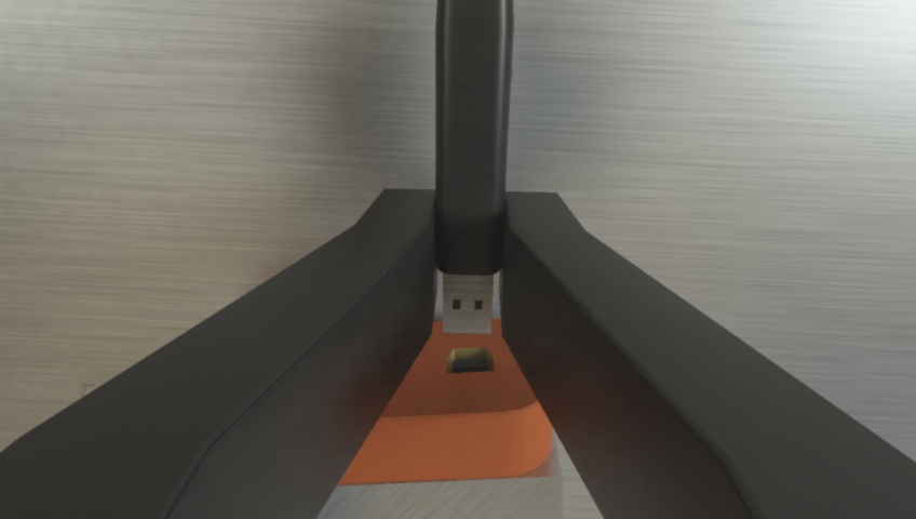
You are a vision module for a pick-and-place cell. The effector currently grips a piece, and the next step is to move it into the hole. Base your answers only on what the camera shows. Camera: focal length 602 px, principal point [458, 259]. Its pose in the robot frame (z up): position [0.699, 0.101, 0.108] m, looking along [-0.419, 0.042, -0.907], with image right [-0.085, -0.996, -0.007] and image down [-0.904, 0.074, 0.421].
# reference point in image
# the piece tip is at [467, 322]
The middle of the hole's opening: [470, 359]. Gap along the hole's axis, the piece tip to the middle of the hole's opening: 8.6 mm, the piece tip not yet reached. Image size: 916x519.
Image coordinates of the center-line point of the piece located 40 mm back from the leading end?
[473, 82]
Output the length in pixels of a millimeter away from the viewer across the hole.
3.2
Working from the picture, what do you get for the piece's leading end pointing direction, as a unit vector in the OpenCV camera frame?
[-0.02, 0.90, 0.43]
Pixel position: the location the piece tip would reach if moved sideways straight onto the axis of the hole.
[467, 318]
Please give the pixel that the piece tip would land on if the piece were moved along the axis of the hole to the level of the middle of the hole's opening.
[470, 364]
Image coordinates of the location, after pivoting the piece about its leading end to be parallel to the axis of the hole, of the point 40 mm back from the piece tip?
[450, 82]
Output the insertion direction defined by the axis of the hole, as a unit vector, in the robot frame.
[-1.00, 0.02, 0.00]
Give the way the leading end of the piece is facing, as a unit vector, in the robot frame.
[-0.99, 0.10, -0.01]
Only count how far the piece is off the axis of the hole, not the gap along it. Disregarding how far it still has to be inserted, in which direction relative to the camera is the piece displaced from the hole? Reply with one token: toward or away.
toward
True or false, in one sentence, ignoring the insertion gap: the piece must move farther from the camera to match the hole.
True, it must move farther from the camera.
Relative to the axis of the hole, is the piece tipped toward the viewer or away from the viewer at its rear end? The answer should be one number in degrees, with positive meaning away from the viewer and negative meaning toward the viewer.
-0.7
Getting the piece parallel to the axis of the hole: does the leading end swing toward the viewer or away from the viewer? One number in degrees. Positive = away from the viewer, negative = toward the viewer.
-0.7
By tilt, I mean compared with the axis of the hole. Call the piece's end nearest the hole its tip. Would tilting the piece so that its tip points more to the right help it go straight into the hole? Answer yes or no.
yes
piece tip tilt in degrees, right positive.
-4.7
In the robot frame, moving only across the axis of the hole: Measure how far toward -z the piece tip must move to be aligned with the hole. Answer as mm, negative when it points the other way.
1.5
